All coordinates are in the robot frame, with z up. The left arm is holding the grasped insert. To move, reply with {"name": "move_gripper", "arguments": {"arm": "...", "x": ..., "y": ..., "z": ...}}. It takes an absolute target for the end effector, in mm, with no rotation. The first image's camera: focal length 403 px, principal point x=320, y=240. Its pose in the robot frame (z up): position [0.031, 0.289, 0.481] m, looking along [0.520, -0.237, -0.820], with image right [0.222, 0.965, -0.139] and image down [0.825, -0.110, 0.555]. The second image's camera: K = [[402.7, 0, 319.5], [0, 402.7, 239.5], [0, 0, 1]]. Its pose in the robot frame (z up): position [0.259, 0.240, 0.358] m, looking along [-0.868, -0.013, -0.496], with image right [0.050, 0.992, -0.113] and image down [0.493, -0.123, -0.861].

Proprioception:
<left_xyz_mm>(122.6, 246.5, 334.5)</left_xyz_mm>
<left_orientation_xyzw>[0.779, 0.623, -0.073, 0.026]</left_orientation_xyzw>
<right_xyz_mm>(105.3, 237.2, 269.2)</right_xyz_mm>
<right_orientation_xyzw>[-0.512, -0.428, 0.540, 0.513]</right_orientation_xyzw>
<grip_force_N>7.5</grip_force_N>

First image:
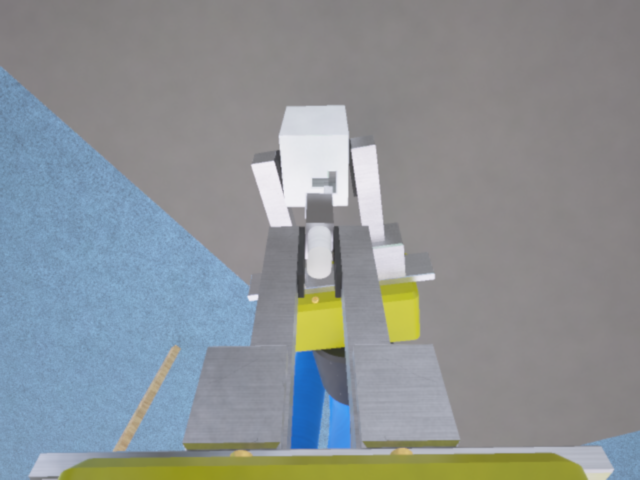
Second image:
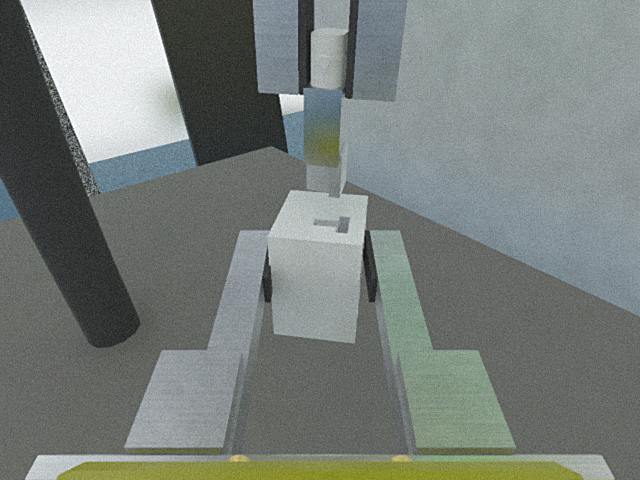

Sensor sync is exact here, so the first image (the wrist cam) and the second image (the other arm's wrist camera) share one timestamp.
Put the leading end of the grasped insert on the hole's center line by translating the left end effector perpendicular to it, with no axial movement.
{"name": "move_gripper", "arguments": {"arm": "left", "x": 122.6, "y": 249.3, "z": 334.2}}
